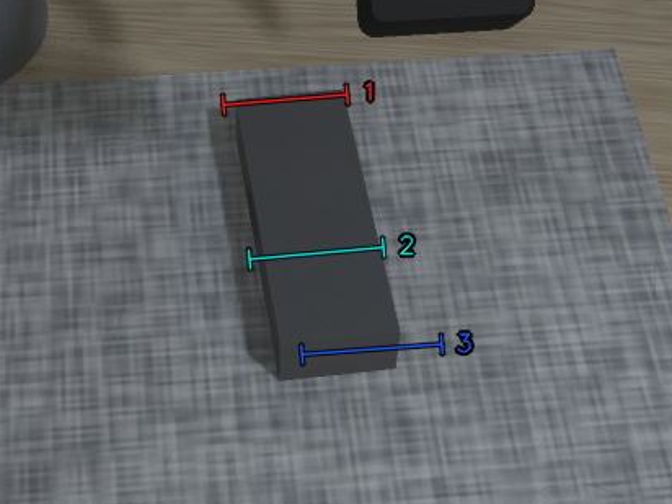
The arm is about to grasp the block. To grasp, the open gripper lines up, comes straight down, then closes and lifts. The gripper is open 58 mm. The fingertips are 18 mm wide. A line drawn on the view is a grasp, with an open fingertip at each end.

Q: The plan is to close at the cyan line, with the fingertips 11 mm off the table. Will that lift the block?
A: Yes.
